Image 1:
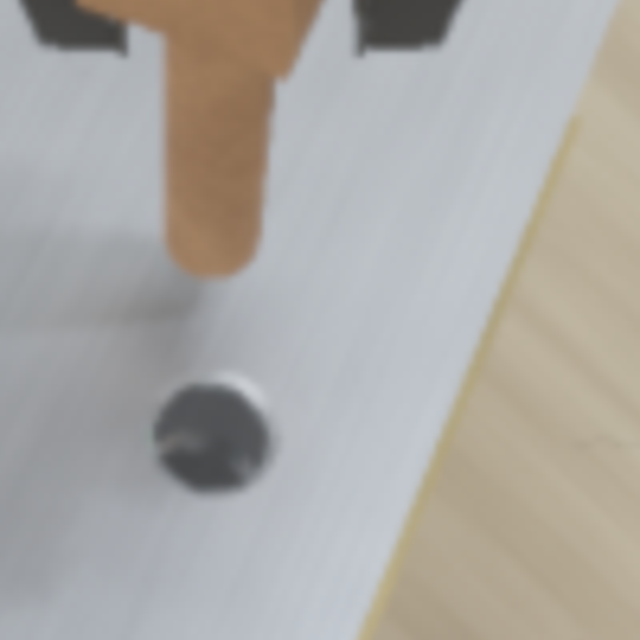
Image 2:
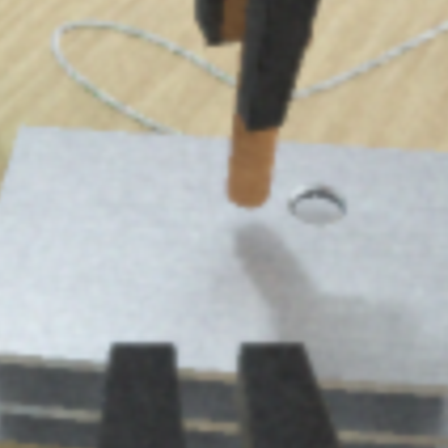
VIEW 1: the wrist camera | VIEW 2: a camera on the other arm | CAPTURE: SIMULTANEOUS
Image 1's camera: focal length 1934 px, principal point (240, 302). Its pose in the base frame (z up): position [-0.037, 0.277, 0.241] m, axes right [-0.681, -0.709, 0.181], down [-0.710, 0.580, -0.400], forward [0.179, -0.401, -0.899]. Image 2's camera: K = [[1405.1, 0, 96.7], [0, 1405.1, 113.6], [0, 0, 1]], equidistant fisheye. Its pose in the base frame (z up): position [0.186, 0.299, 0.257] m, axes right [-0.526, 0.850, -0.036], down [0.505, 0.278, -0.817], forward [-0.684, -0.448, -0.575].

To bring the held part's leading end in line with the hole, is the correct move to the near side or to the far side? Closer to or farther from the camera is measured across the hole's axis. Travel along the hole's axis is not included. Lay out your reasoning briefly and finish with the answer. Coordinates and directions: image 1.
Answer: Image 1: leading end at (212, 240), hole at (212, 432)
Image 2: leading end at (247, 195), hole at (317, 204)
Let g be the gap along the axis, d the offset away from image 1's camera, and s the offset to the right in image 1
s ≈ -4.0 mm
In image 1 it looks 16.0 mm out along the axis: 0.38 g + 0.92 d + 0.03 s = 16.0
In image 2 it looks 0.7 mm out along the axis: 0.73 g - 0.14 d + 0.67 s = 0.7
Solving: g = 7.4 mm, d = 14.5 mm
Final answer: near side
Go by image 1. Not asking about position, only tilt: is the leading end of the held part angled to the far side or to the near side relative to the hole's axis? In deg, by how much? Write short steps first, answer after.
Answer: Leading end at (212, 240)
30 mm back along its center line: (220, 61)
If it were straight, that would be at (254, 51)
The difference has a component of 17.4 px to the near side
At about 11.56 px/mm, that's 17.4 / 11.56 = 1.5 mm
Its rear end leans asin(1.5 / 30) = 3° that way, so its leading end points to the far side
Final answer: far side, 3°
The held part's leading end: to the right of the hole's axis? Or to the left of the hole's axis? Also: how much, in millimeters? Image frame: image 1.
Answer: left, 4.0 mm
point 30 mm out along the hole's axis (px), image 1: (254, 280)
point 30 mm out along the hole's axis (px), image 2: (326, 83)
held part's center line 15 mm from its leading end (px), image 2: (254, 138)
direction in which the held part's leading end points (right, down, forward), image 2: [-0.01, 0.73, 0.69]
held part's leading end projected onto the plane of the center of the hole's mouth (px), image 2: (246, 223)
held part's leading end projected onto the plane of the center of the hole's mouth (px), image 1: (204, 277)
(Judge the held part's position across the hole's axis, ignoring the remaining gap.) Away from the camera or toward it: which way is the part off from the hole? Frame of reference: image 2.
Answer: toward
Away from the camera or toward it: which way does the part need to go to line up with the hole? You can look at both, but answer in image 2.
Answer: away
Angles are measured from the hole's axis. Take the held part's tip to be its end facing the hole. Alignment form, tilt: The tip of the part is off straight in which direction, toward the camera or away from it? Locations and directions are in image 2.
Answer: The tip is off straight by 4° away from the camera.
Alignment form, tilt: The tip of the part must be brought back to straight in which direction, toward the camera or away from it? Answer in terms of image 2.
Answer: The tip must be brought back 4° toward the camera.
